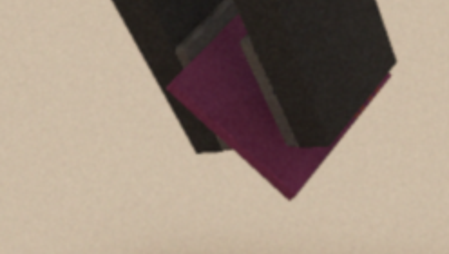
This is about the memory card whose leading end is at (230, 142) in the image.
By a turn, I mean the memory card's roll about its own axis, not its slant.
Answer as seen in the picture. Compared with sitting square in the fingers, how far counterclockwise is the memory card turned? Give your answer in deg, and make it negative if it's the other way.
32

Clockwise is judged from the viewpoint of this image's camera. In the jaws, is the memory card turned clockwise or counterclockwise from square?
Counterclockwise
